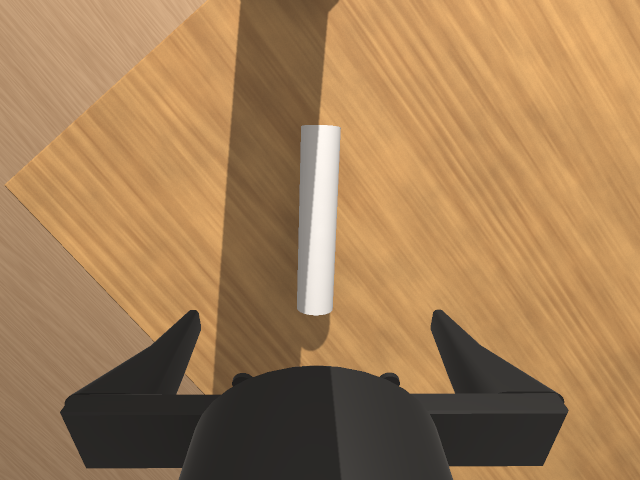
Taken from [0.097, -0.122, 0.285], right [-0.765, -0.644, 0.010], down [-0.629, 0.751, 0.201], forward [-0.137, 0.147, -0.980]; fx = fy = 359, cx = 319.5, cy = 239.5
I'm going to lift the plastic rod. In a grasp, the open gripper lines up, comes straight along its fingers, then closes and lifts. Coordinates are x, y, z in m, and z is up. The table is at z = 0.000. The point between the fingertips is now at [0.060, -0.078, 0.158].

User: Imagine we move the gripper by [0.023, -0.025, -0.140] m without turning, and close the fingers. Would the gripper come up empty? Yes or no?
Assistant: No
